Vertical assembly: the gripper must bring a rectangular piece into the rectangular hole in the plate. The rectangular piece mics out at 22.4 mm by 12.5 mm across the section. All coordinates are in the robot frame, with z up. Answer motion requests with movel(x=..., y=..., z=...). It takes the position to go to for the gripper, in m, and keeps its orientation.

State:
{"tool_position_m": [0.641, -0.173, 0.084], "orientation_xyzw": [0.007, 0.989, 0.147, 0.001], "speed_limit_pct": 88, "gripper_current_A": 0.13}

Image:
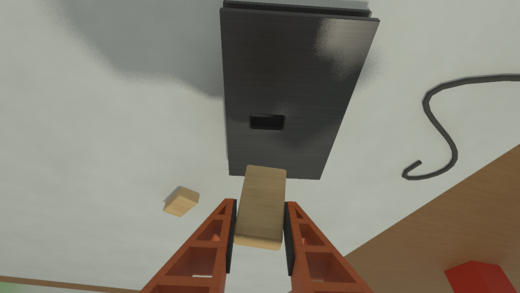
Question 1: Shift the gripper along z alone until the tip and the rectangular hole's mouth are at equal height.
movel(x=0.641, y=-0.173, z=0.040)
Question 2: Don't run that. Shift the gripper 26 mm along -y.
movel(x=0.641, y=-0.199, z=0.084)
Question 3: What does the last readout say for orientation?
[0.007, 0.989, 0.147, 0.001]
